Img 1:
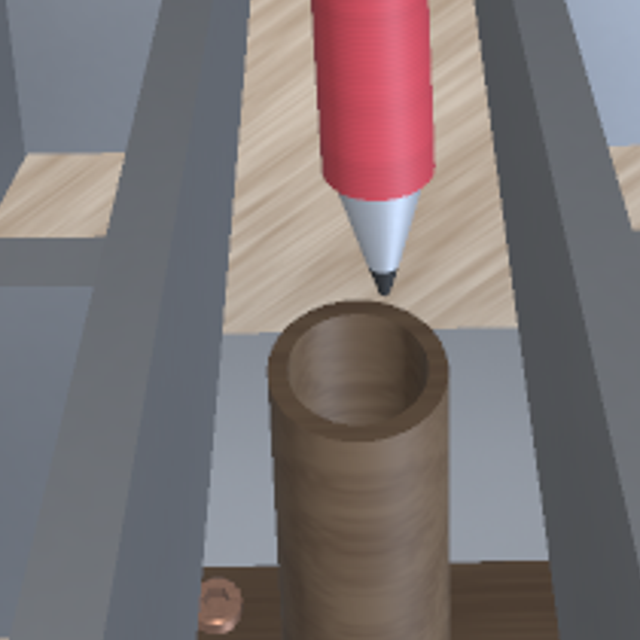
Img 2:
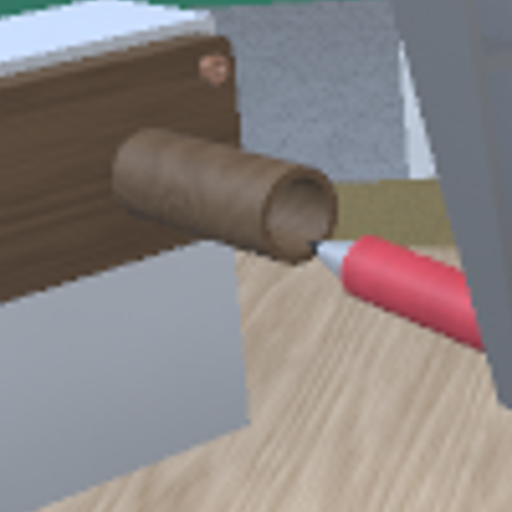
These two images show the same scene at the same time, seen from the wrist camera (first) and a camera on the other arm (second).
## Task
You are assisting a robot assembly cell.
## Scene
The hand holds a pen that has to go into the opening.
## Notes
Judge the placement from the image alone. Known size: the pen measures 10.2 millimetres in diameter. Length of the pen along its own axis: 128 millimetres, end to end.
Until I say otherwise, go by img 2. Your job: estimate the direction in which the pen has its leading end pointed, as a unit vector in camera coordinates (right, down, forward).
[-0.67, -0.16, 0.72]
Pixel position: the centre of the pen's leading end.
(310, 244)
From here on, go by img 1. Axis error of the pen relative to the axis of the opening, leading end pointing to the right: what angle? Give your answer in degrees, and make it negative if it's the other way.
+1.5
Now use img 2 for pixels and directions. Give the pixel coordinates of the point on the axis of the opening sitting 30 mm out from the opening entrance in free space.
(419, 249)
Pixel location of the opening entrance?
(300, 215)
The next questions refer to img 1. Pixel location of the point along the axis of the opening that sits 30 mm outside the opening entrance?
(350, 95)
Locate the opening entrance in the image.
(357, 367)
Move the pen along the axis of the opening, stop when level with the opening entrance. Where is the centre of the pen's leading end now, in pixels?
(385, 340)
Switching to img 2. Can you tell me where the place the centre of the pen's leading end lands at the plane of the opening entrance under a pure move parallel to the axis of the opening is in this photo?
(289, 238)
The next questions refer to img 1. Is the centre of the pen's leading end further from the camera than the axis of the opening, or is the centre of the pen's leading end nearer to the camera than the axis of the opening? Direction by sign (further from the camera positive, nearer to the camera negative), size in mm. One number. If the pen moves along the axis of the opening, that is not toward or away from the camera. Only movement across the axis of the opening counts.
+3.2
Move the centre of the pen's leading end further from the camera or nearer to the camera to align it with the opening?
Nearer
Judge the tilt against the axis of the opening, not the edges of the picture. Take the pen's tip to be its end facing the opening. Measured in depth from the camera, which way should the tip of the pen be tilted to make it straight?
Away from the camera
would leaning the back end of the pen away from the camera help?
no
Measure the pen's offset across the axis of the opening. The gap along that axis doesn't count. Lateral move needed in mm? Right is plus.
-2.6 mm
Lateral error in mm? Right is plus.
2.6 mm
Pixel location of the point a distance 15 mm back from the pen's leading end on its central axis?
(377, 150)
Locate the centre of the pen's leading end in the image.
(384, 292)
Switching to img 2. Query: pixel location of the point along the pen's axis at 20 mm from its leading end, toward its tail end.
(392, 278)
